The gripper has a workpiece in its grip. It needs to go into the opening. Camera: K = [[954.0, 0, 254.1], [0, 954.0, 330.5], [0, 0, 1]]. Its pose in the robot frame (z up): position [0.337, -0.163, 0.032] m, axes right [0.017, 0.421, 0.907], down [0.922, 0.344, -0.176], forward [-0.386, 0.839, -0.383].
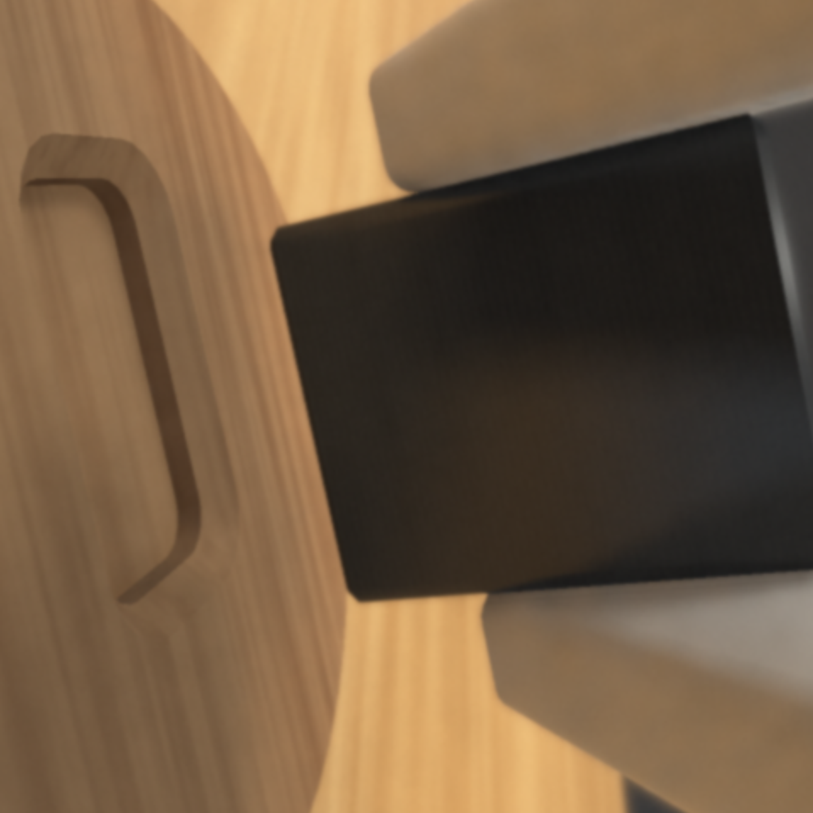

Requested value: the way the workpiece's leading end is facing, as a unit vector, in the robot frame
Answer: [0.00, 0.00, -1.00]

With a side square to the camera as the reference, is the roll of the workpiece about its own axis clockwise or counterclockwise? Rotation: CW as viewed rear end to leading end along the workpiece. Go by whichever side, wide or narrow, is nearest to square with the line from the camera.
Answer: Counterclockwise

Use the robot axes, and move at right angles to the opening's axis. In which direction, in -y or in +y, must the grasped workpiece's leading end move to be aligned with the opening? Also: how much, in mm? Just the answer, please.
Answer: -y, 3.3 mm

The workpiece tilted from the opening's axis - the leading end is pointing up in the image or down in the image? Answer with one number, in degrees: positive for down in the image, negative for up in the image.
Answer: 0

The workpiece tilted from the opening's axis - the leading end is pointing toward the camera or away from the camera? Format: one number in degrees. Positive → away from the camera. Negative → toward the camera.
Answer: 0

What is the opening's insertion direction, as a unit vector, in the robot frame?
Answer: [0.00, 0.00, -1.00]

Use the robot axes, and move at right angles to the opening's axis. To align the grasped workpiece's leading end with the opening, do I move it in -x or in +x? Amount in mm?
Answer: -x, 2.3 mm

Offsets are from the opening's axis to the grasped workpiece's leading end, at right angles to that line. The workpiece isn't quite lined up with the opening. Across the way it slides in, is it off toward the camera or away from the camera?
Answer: away

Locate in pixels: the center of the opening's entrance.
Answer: (145, 375)

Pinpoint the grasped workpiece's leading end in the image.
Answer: (331, 404)

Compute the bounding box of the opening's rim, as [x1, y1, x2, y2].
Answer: [32, 169, 233, 621]

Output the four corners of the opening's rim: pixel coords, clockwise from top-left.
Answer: (32, 169), (149, 171), (233, 537), (140, 621)

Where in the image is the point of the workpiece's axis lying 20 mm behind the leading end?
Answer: (724, 341)

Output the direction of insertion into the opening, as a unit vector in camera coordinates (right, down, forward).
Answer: [-0.91, 0.18, 0.38]

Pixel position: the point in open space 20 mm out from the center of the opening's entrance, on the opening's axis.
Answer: (493, 312)

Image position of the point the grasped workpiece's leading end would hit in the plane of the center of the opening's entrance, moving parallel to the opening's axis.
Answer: (173, 428)
